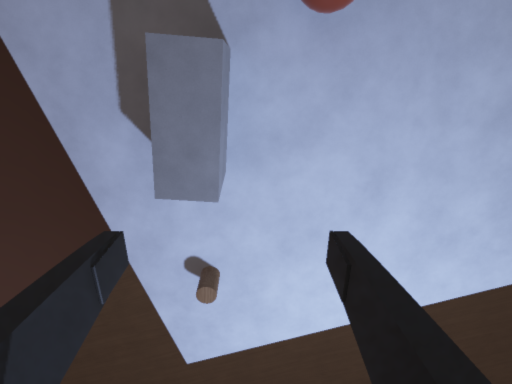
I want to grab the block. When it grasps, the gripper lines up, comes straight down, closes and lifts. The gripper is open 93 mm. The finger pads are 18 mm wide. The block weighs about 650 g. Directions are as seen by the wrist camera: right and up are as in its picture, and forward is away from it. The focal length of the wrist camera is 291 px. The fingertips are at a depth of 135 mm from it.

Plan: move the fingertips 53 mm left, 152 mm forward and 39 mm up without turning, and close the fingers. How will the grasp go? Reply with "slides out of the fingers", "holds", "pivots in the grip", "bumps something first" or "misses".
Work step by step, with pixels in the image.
Open fingertips: (141, 178) and (236, 178)
Their height above the table: 66 mm
Way in: clear.
The fingers overlap it by 26 mm from their tips.
Width at the pads: 59 mm
Once gripped, the pads press on it about 5° from head-on.
Weight: about 650 g
Center of mass: (195, 119), 55 mm horizontally from the middle of where it's gripped
That's more twist than the pads can resist.
Answer: pivots in the grip

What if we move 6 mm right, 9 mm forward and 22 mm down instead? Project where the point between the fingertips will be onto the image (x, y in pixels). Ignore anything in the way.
(241, 287)

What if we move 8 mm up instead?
(227, 229)

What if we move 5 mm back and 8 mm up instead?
(226, 232)

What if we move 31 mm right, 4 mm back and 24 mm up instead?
(295, 195)
